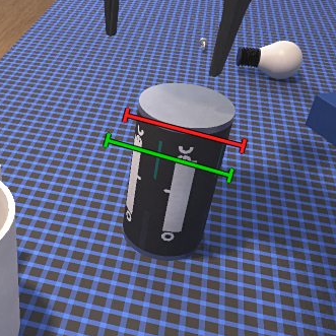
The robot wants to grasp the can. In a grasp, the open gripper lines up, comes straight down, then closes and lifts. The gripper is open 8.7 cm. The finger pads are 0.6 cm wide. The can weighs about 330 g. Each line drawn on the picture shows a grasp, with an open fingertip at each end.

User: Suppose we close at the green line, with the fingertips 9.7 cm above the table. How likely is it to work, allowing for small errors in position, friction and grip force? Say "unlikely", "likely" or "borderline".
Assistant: unlikely
